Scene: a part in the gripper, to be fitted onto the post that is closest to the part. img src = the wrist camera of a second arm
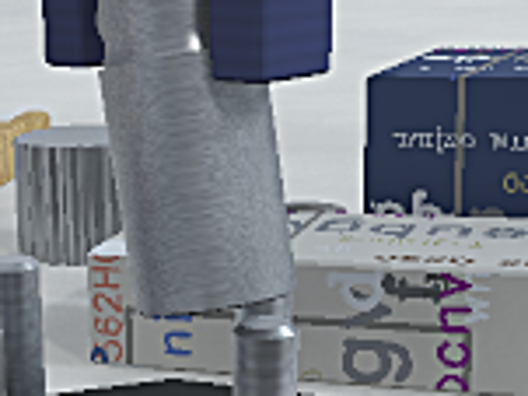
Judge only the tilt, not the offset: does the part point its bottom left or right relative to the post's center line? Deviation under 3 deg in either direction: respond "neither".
right
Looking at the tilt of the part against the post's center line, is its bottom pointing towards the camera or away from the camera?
towards
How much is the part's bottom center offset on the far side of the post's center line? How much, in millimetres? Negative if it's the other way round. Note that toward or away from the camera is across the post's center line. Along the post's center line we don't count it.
0.2
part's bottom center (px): [216, 301]
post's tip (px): [264, 322]
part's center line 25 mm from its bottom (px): [178, 50]
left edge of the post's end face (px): [239, 322]
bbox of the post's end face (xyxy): [240, 315, 289, 329]
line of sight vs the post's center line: 74 deg
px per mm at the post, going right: 10.1
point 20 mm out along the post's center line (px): [264, 122]
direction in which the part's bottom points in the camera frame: [0.17, 0.97, 0.17]
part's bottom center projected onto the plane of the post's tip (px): [216, 322]
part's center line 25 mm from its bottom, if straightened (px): [213, 48]
